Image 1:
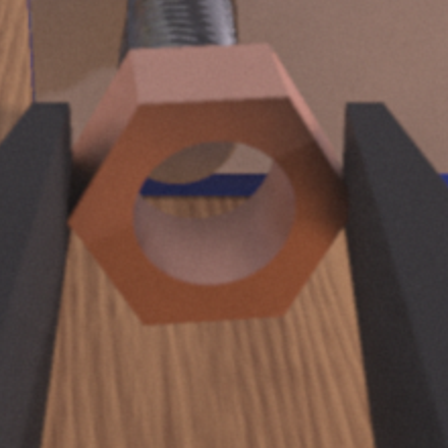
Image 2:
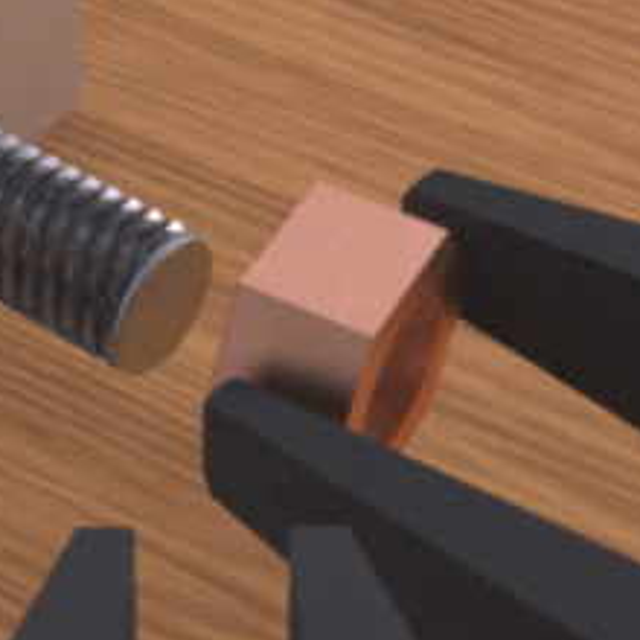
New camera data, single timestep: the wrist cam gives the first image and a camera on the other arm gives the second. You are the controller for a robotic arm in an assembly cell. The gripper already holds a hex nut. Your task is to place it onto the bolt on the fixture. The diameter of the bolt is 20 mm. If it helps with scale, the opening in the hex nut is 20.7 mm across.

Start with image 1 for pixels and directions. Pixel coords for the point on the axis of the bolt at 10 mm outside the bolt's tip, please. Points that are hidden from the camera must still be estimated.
[174, 159]
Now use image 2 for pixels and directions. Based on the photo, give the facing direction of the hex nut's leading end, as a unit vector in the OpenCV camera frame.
[-0.87, -0.38, 0.32]
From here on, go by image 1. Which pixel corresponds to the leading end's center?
[199, 152]
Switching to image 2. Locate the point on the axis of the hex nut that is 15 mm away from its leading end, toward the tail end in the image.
[387, 370]
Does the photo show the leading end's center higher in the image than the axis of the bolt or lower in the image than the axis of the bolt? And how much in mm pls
Higher, 5 mm
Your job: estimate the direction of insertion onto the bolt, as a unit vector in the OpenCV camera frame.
[-0.80, -0.46, 0.38]
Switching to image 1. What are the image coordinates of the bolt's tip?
[176, 127]
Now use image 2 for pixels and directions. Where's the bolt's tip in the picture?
[167, 307]
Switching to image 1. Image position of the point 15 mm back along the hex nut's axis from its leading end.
[212, 206]
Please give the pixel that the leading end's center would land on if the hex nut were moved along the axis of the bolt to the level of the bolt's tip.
[200, 110]
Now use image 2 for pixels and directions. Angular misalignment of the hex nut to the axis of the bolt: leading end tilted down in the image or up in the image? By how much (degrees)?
Down, 5 degrees
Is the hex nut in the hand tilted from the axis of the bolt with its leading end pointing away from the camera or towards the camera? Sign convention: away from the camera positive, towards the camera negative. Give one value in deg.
-4
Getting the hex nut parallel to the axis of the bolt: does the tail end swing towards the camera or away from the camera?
Towards
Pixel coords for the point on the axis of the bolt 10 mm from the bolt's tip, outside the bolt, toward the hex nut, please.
[234, 344]
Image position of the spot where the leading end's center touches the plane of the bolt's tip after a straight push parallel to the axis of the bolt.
[185, 274]
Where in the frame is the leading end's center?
[274, 323]
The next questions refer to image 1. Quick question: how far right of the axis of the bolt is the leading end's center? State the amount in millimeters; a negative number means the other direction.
3
